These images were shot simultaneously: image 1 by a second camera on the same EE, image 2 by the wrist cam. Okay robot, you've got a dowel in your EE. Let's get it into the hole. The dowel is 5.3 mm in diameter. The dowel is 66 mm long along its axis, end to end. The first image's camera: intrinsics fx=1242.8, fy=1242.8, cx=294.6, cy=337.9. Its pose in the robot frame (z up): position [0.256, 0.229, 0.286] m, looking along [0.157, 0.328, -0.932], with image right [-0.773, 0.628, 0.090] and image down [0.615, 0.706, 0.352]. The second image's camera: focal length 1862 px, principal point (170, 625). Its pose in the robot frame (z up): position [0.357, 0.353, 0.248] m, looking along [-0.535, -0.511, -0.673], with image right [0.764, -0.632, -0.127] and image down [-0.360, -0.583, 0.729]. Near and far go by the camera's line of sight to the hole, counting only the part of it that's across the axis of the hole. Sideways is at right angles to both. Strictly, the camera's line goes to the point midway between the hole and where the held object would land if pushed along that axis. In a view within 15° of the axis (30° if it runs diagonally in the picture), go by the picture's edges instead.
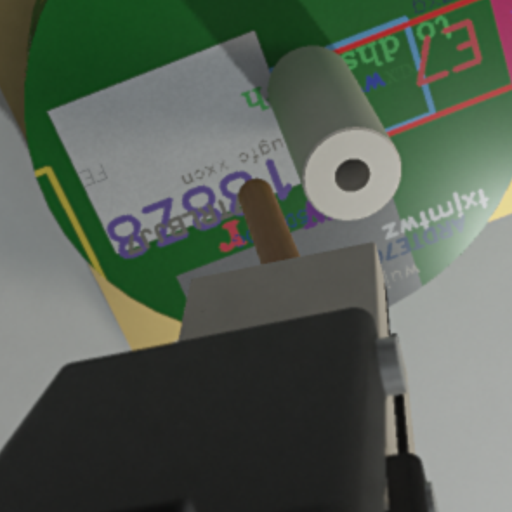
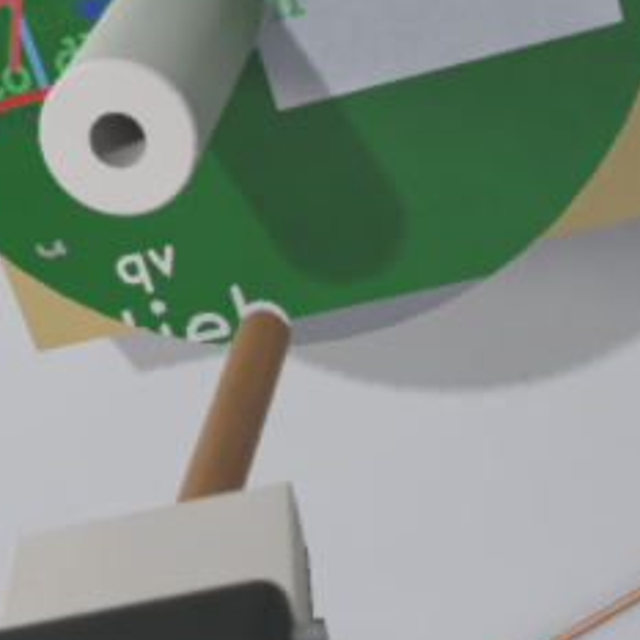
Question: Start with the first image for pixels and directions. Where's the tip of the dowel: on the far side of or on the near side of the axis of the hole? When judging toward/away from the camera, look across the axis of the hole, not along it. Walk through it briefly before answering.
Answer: The first image: tip at (255, 194), hole at (352, 175)
The second image: tip at (264, 334), hole at (117, 140)
Let g be the gap along the axis, d the offset away from the first image's camera, and s the offset to the right in the first image
s ≈ -15.5 mm
In the first image it looks -3.8 mm out along the axis: 0.45 g + 0.89 d + 0.07 s = -3.8
In the second image it looks 8.4 mm out along the axis: 0.43 g - 0.59 d + 0.69 s = 8.4
Solving: g = 23.7 mm, d = -15.1 mm
Final answer: Near side
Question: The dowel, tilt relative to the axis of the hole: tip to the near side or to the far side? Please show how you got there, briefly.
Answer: If it were straight, the dowel would be seen about 26° from end-on
It's seen about 23° from end-on
Its tail end leans 26 - 23 = 3° to the near side, so its tip points to the far side
Final answer: Far side
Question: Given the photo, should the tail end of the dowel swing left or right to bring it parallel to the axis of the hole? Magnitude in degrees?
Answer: Left, 2°
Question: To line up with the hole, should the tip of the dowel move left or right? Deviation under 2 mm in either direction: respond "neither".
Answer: Right
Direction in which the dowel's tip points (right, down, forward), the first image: [-0.17, -0.47, 0.86]
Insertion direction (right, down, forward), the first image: [-0.16, -0.52, 0.84]
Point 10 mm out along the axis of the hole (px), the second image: (96, 177)
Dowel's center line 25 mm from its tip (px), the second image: (215, 478)
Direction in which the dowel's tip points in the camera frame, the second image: [0.21, -0.62, 0.76]
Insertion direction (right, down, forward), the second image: [0.19, -0.58, 0.79]
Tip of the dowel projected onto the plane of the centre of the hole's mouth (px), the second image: (298, 232)
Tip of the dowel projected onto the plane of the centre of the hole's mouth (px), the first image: (236, 134)
